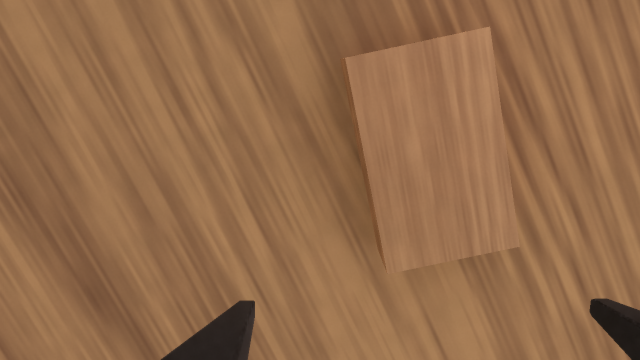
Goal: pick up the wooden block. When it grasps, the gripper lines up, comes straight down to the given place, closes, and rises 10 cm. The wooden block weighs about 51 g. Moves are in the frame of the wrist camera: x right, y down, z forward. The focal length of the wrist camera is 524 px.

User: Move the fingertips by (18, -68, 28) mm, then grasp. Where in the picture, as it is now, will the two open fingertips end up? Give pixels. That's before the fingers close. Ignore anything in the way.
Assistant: (320, 79) and (600, 81)

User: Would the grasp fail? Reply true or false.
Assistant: false
